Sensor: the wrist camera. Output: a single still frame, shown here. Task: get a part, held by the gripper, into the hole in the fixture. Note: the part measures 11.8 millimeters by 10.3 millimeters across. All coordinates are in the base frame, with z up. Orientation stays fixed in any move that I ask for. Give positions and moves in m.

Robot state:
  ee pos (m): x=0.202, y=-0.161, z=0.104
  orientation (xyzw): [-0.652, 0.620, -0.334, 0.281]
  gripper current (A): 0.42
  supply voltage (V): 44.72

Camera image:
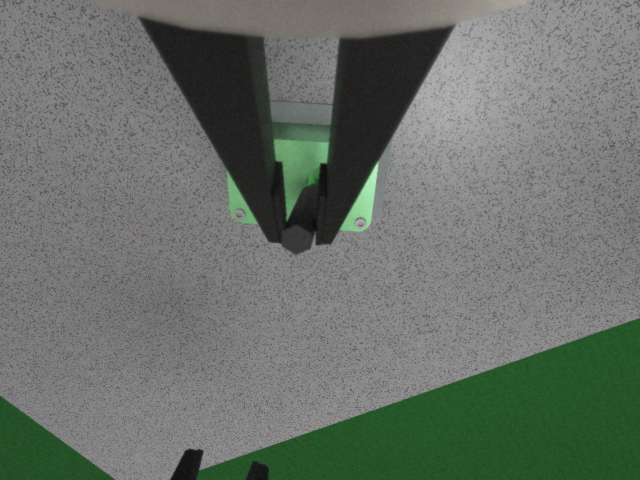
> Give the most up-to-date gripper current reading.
0.42 A
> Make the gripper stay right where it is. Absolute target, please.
x=0.202, y=-0.161, z=0.104
